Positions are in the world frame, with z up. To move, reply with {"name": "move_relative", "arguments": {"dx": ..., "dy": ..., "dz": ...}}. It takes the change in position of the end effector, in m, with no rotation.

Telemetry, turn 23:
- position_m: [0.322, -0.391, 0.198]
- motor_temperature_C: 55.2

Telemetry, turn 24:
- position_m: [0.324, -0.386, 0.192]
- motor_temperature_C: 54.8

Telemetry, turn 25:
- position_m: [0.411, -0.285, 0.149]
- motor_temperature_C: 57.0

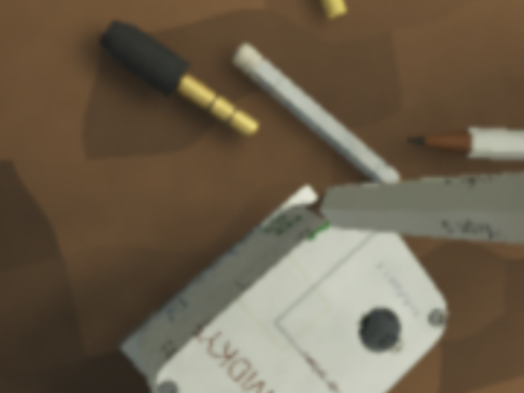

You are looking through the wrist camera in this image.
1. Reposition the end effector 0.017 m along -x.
{"name": "move_relative", "arguments": {"dx": -0.017, "dy": 0.000, "dz": 0.000}}
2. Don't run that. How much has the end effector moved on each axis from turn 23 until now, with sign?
[0.089, 0.106, -0.049]
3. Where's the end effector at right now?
[0.411, -0.285, 0.149]
